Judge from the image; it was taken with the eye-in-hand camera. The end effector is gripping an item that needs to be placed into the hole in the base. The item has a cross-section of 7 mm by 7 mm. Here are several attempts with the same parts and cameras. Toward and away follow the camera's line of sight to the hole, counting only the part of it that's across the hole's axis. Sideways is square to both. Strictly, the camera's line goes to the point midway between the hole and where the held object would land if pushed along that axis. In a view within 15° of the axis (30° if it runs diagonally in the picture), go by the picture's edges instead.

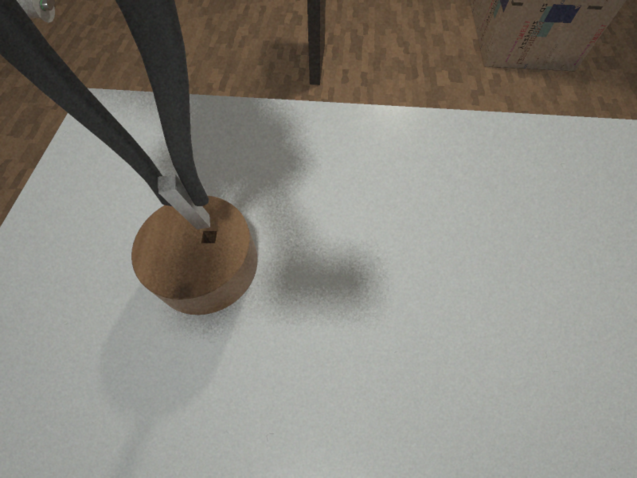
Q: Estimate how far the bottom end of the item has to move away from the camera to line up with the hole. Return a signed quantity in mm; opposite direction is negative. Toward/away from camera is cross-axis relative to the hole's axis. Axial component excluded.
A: +1.0

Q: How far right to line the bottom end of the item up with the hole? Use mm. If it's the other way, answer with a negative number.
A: -1.2

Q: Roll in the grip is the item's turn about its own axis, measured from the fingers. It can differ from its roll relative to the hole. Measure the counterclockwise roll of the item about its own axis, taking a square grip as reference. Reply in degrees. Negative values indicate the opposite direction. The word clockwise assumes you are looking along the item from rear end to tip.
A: +9

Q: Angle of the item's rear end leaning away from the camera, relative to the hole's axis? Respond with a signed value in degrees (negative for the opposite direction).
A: -9

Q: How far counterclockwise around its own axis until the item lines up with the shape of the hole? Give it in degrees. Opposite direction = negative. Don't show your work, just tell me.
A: -9

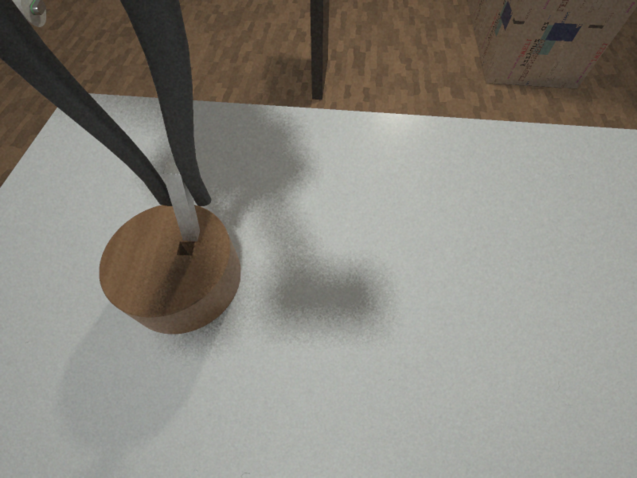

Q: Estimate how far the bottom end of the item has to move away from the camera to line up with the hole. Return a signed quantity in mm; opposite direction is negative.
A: -1.7

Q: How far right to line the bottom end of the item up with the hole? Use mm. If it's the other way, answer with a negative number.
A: -5.8

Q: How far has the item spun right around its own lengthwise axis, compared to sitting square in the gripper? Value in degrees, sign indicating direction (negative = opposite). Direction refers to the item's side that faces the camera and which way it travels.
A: 0

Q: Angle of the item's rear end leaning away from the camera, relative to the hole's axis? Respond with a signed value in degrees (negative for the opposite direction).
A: 0

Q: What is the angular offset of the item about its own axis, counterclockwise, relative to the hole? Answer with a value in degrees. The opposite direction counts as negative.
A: +1

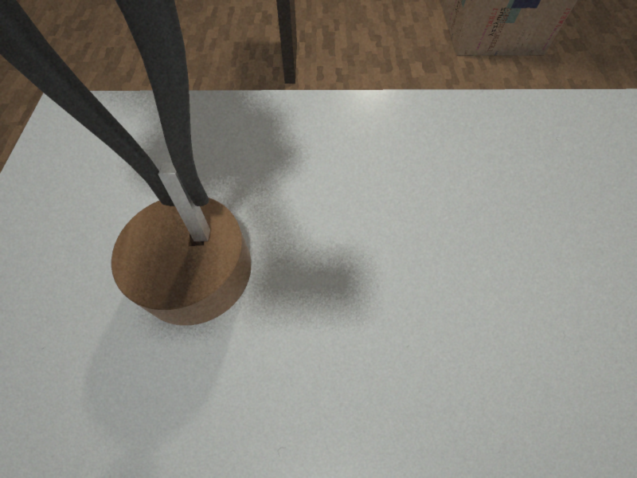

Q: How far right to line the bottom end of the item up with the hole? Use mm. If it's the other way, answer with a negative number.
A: -3.2

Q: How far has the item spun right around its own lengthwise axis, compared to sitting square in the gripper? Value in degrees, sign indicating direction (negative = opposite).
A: 0

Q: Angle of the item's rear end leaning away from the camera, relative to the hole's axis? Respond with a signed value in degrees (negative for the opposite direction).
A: +8

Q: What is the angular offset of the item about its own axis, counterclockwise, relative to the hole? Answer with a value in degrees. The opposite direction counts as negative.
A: -5

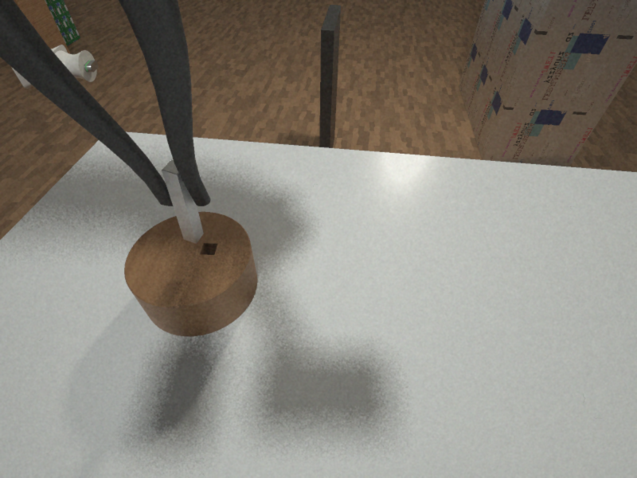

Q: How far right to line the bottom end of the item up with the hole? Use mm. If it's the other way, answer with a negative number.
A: +5.0

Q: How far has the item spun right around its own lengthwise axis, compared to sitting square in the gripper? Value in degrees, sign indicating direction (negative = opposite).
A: -18

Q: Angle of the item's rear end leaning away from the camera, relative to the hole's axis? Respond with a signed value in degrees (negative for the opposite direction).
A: -6

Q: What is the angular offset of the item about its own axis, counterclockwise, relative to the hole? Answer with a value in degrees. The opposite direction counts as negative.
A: -16

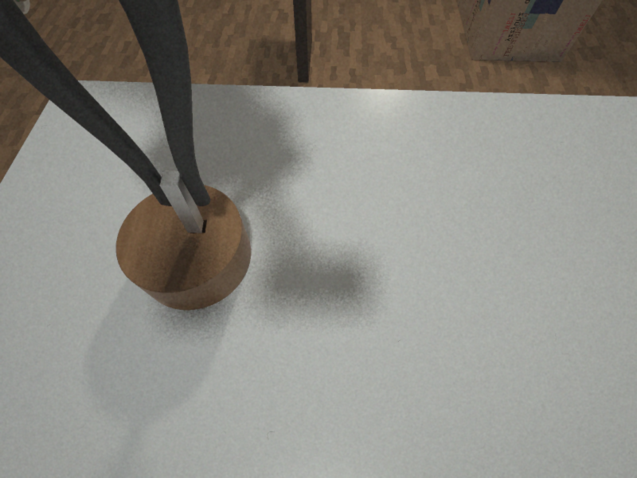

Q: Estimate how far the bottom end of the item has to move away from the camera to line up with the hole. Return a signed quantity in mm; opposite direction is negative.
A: +1.9

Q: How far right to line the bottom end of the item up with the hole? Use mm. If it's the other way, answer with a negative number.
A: +1.3

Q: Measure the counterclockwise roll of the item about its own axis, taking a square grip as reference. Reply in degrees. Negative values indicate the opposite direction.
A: 0

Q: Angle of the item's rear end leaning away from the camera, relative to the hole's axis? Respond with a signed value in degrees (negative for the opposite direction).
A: -7

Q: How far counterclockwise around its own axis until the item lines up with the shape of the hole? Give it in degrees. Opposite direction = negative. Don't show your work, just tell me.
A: +2

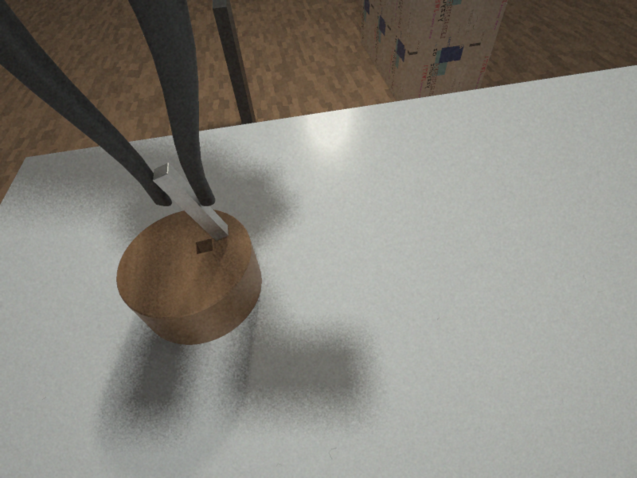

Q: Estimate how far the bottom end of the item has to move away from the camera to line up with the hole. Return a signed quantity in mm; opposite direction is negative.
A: -2.2

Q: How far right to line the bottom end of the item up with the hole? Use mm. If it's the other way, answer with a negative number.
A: -10.6

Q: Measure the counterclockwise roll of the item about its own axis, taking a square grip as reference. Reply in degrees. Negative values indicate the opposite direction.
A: +14

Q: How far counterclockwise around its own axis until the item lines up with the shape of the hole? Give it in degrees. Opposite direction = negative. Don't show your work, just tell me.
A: +3

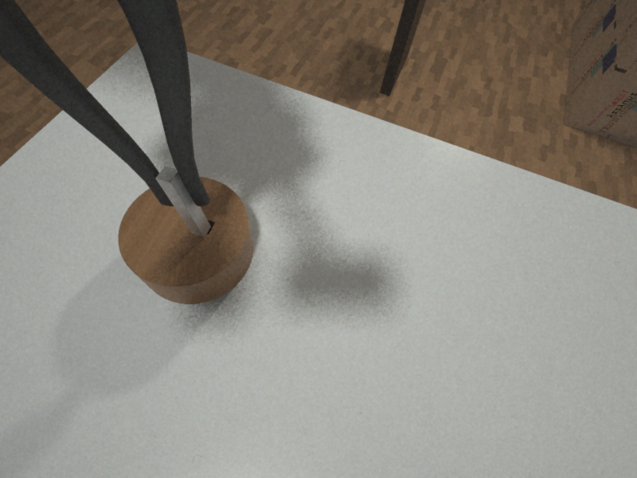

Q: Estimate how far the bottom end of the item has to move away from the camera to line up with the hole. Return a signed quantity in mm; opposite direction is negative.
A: +2.0

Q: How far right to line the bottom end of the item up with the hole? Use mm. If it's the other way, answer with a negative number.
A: +2.2

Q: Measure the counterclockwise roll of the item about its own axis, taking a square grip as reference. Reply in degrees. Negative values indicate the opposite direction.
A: -20

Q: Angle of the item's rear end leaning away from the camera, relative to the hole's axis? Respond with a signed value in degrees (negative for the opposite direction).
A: +3

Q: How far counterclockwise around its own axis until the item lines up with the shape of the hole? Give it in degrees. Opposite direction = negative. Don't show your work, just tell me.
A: +2

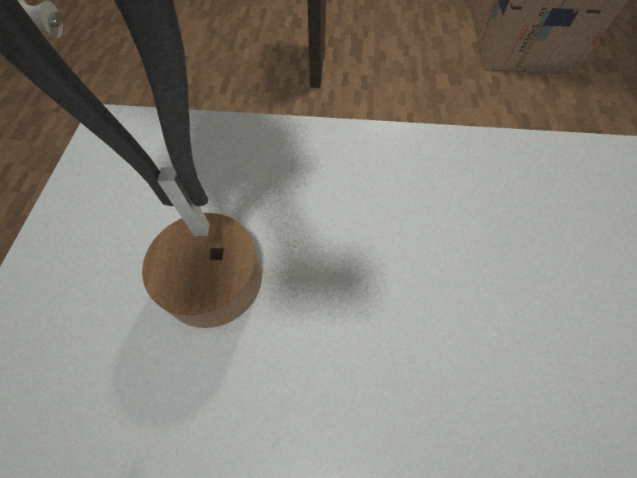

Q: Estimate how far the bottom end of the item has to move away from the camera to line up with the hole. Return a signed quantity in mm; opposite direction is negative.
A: 0.0

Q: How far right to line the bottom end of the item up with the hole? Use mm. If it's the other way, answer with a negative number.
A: 0.0

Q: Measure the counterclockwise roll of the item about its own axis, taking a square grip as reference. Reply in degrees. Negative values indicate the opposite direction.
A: 0

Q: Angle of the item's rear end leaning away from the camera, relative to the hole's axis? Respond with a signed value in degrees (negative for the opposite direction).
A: 0

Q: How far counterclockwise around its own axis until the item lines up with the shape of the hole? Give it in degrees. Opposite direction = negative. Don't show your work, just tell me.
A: 0
